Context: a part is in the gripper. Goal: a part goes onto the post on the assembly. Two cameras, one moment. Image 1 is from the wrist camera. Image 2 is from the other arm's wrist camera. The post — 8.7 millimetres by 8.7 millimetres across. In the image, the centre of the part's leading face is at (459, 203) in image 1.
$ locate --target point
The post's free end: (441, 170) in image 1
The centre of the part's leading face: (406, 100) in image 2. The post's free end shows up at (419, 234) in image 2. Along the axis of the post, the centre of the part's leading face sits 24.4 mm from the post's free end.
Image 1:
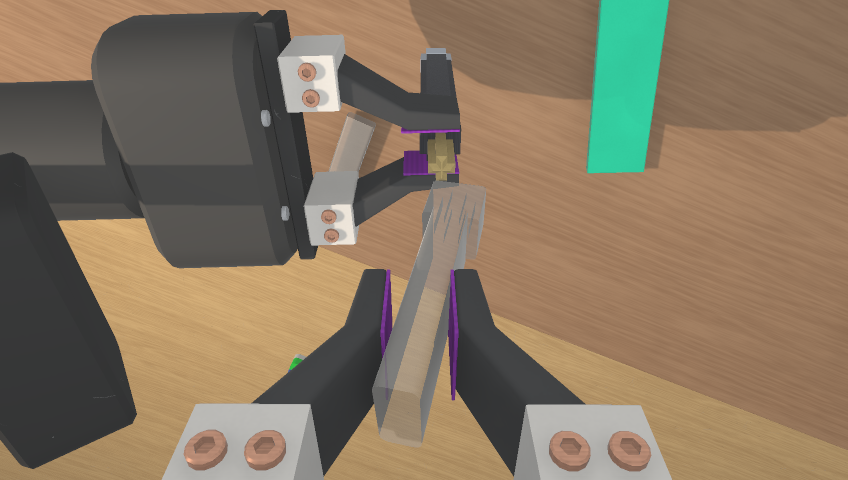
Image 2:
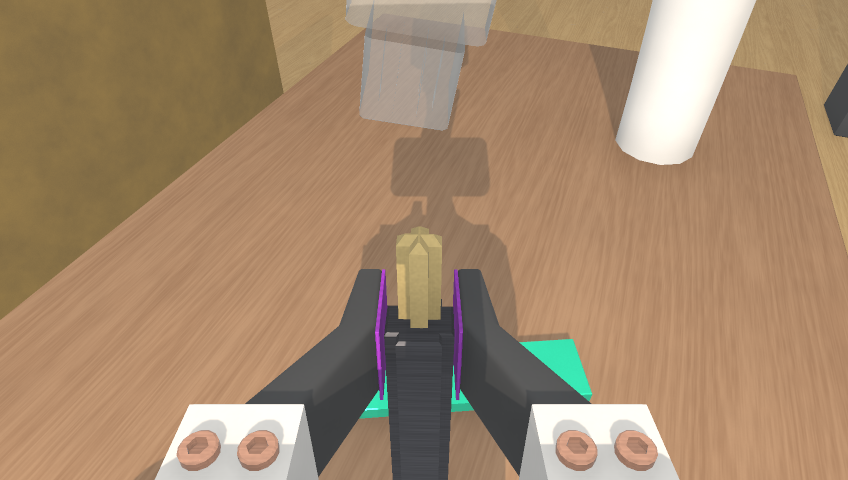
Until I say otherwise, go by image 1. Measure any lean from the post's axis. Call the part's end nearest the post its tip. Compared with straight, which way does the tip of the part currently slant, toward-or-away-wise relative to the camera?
Toward the camera
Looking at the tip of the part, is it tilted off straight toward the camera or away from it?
Toward
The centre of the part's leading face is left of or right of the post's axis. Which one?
Right
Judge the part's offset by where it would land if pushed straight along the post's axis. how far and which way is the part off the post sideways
4.3 mm right
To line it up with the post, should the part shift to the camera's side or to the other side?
the other side
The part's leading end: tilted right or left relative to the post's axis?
Right
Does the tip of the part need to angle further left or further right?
Further left
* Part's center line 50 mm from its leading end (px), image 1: (416, 354)
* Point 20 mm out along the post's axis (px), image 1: (443, 202)
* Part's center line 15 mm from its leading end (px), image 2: (418, 13)
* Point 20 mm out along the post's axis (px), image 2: (418, 135)
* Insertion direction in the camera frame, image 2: [0.00, 0.82, 0.57]
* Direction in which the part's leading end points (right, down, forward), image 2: [-0.15, 0.67, 0.73]
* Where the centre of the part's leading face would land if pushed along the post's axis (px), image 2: (408, 222)
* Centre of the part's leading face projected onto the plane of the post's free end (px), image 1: (454, 164)
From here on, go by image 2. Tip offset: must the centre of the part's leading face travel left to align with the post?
No
